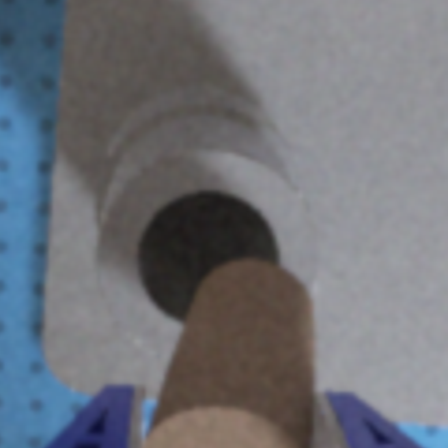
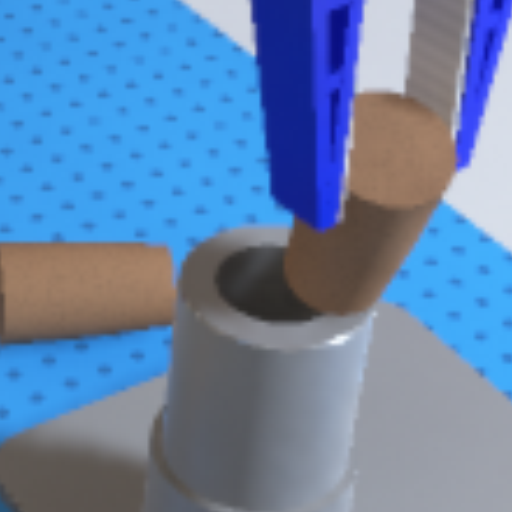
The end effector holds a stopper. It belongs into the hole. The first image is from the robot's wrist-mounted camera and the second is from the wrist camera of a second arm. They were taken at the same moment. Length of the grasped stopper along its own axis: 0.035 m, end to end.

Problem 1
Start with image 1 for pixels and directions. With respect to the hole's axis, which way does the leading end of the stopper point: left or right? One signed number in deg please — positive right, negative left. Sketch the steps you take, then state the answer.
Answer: Leading end at (254, 310)
20 mm back along its center line: (238, 397)
If it were straight, that would be at (264, 353)
The difference has a component of 23.6 px left
At about 7.7 px/mm, that's 23.6 / 7.7 = 3.1 mm
Its rear end leans asin(3.1 / 20) = 9° that way, so its leading end points right
Final answer: 9
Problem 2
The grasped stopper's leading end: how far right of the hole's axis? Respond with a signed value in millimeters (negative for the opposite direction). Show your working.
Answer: Leading end at (254, 310), hole at (208, 260)
Gap along the axis ≈ 4.2 mm
Pushed straight in, it lands at (252, 302)
Its miss has a component of 44.9 px right
Scale that way ≈ 6.87 px/mm
Offset = 44.9 / 6.87 = 6.5 mm
Final answer: 6.5
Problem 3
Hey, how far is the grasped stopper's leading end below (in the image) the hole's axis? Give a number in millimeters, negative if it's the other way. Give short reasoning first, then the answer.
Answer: Leading end at (254, 310), hole at (208, 260)
Gap along the axis ≈ 4.2 mm
Pushed straight in, it lands at (252, 302)
Its miss has a component of 41.6 px down in the image
Scale that way ≈ 6.65 px/mm
Offset = 41.6 / 6.65 = 6.3 mm
Final answer: 6.3
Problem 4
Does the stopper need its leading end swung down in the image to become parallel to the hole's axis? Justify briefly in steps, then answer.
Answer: Leading end at (254, 310)
20 mm back along its center line: (238, 397)
If it were straight, that would be at (264, 353)
The difference has a component of 46.7 px down in the image
At about 7.31 px/mm, that's 46.7 / 7.31 = 6.4 mm
Its rear end leans asin(6.4 / 20) = 19° that way, so its leading end points up in the image
Final answer: yes
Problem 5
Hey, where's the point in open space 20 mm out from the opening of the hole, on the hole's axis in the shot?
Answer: (213, 297)
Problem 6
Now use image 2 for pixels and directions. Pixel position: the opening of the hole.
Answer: (277, 283)
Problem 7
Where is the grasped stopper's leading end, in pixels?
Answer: (335, 269)
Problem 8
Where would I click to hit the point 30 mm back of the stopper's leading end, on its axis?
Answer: (380, 168)
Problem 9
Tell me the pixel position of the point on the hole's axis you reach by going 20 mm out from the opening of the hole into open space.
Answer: (291, 185)
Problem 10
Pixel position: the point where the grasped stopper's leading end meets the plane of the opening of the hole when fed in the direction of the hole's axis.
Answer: (332, 289)
